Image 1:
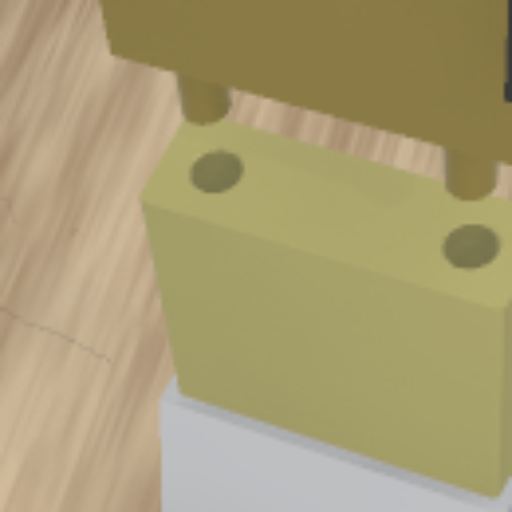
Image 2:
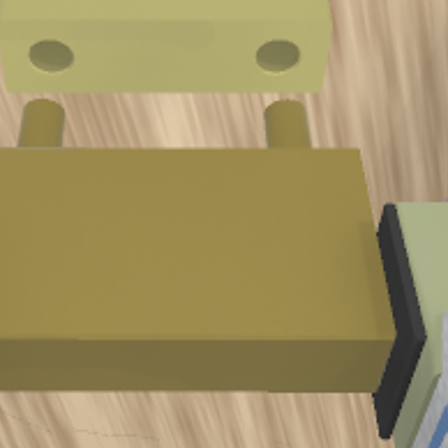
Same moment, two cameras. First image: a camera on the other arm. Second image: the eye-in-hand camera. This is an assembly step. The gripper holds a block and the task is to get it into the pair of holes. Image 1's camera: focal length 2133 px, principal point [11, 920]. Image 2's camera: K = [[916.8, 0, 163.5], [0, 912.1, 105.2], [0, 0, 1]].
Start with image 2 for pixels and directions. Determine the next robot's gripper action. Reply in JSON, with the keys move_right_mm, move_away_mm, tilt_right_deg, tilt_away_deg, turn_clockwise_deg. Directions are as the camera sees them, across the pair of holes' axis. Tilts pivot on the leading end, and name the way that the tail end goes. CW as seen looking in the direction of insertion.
{"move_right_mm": -0.1, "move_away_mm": -0.1, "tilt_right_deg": 0, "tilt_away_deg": 0, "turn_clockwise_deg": 0}
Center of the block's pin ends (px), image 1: [336, 144]
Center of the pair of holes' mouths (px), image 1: [340, 206]
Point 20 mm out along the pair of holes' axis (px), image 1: [332, 96]
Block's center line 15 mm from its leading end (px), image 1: [329, 56]
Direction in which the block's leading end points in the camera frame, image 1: [0.19, 0.36, 0.91]
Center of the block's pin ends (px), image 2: [164, 111]
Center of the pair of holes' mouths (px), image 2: [164, 57]
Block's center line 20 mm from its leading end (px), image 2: [164, 217]
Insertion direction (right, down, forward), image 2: [0.00, -0.71, 0.70]
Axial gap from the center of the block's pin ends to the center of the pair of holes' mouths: 11.8 mm
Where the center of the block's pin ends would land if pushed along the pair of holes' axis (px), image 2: [164, 58]
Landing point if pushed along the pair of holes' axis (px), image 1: [340, 207]
